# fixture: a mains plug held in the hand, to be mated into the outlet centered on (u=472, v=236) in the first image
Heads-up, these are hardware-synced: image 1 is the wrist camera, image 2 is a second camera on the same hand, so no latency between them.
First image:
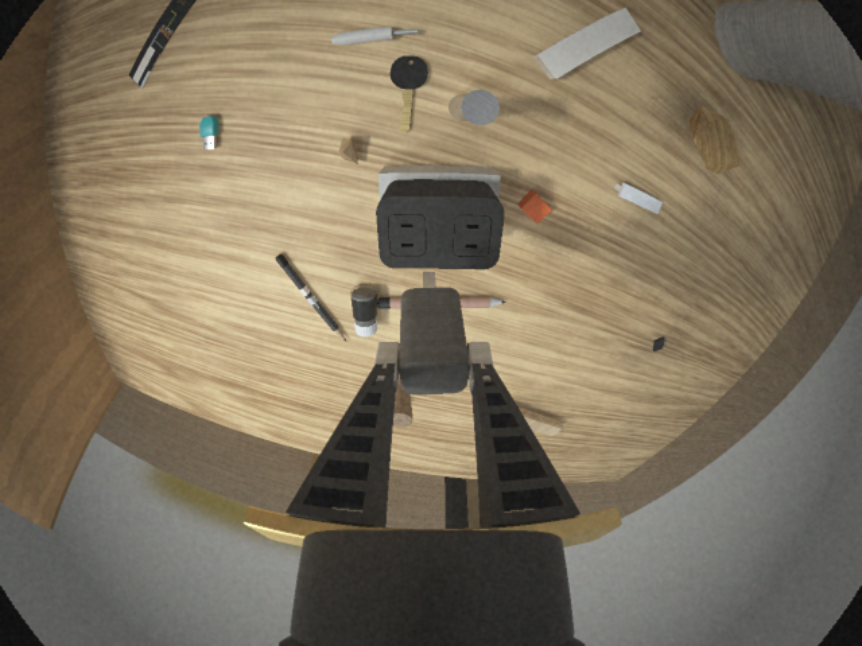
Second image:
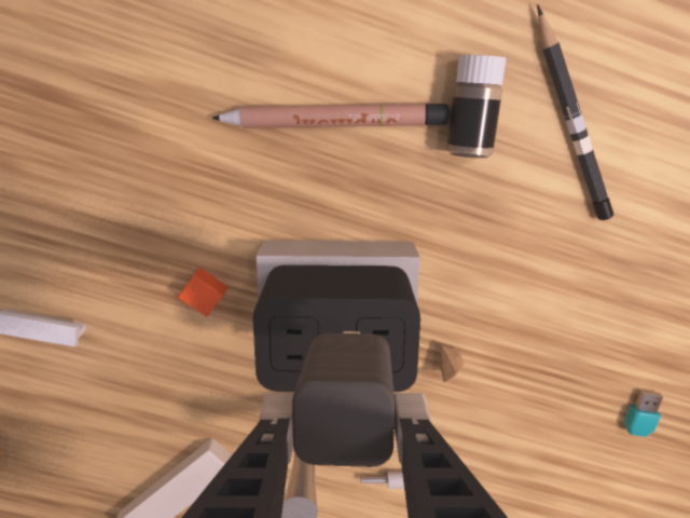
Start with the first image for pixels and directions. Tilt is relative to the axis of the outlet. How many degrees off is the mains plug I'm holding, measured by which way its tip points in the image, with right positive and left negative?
-2°
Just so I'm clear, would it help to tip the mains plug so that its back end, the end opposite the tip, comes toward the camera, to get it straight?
Yes
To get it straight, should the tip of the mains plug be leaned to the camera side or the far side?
Lean it 9° to the far side.
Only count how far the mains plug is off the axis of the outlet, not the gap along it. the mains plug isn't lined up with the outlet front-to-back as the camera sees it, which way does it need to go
forward, toward the camera
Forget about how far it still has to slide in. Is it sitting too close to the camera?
No
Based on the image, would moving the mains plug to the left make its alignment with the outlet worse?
Yes
